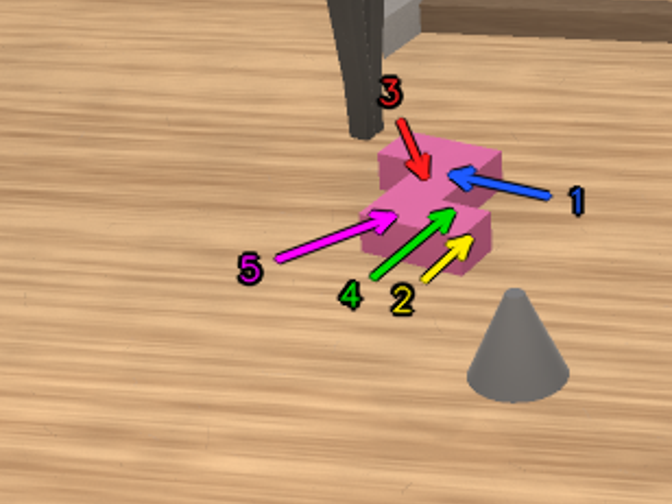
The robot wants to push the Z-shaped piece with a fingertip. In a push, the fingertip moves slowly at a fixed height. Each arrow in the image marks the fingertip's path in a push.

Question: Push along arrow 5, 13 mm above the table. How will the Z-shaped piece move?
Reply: It slides along with almost no turn.
